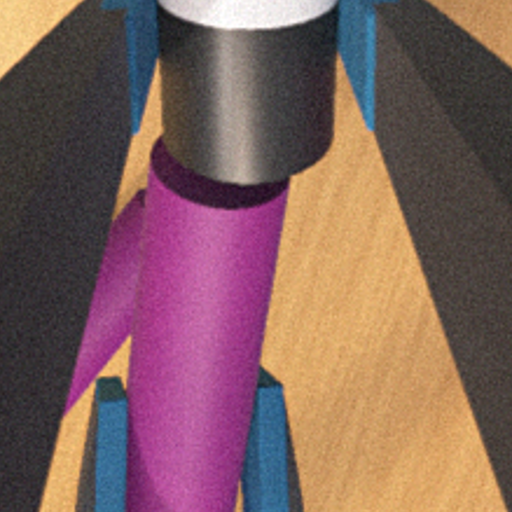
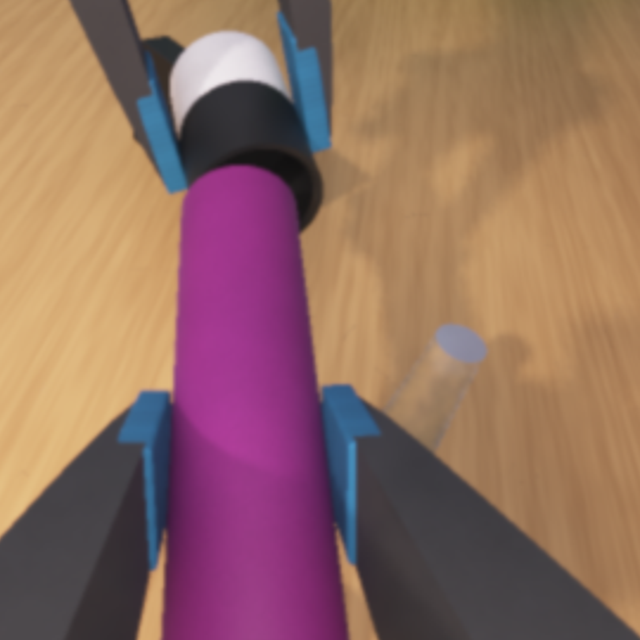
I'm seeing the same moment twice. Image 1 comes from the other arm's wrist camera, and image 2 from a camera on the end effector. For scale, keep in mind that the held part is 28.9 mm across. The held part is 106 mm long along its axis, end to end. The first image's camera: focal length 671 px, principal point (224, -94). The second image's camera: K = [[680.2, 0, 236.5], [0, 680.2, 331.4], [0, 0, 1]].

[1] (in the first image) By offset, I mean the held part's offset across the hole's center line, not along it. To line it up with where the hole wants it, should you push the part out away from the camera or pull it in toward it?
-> Push out
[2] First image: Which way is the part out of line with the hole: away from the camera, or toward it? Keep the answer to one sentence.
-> It is out of line toward the camera.
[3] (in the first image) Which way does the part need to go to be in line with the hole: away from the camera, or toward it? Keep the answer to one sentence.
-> It needs to go away from the camera.
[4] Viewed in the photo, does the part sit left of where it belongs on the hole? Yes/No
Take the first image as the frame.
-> Yes
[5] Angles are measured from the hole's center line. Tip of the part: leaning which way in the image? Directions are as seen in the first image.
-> Right
